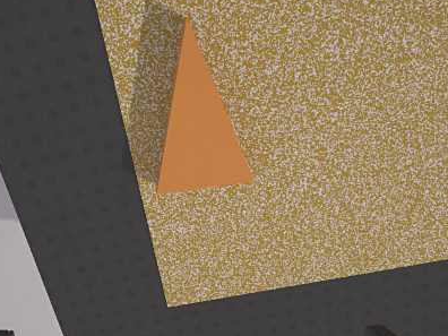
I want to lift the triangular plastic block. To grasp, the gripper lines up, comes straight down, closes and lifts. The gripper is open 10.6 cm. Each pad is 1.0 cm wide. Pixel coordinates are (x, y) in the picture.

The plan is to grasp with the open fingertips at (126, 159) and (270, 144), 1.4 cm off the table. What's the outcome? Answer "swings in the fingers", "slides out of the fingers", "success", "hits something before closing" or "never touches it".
success
